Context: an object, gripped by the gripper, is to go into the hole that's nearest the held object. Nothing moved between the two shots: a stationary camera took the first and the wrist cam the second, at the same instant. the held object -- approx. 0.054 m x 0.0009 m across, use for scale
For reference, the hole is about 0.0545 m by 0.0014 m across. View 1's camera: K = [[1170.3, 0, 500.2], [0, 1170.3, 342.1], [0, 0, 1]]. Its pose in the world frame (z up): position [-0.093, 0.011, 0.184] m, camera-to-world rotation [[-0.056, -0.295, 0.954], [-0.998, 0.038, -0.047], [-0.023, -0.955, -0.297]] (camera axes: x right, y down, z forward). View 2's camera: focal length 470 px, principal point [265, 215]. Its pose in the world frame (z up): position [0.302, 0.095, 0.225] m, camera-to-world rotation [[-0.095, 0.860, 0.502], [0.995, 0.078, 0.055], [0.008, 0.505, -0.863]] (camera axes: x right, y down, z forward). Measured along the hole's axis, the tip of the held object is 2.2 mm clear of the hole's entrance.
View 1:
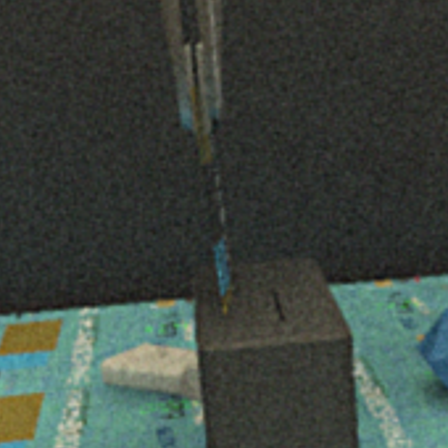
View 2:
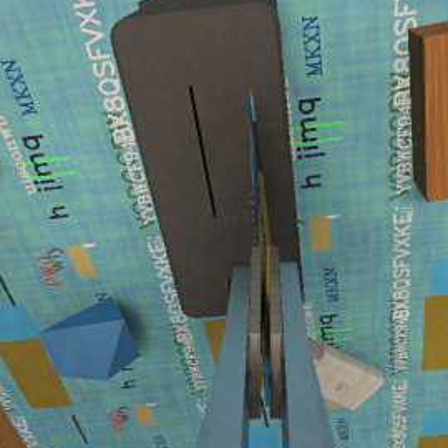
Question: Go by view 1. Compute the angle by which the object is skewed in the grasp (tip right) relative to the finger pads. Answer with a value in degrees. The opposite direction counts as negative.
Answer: 4
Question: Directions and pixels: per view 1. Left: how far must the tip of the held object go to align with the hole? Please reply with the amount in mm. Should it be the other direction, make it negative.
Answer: -18.3
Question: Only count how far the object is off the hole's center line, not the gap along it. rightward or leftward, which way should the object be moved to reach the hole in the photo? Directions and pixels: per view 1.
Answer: rightward
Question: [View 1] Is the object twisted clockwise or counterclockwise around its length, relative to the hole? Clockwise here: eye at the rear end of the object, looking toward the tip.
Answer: clockwise
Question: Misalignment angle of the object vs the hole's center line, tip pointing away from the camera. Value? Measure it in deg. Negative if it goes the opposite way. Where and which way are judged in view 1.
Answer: -5
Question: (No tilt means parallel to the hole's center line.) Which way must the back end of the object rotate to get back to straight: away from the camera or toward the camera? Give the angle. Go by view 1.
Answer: Toward the camera, 5°
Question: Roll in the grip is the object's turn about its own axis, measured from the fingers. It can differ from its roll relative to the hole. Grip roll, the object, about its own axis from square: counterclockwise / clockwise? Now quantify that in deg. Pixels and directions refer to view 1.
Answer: 0 degrees
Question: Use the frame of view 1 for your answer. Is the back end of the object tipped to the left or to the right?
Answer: left
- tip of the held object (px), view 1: [231, 301]
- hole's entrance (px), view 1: [277, 303]
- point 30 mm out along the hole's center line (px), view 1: [271, 232]
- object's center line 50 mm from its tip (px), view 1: [213, 178]
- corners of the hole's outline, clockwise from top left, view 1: [270, 288], [274, 288], [284, 320], [281, 320]
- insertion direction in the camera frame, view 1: [0.02, 0.95, 0.30]
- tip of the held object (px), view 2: [251, 159]
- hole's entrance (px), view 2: [203, 157]
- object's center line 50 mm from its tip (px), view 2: [259, 240]
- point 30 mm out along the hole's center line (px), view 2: [194, 193]
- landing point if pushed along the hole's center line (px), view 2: [251, 157]
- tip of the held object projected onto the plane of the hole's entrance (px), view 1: [231, 306]
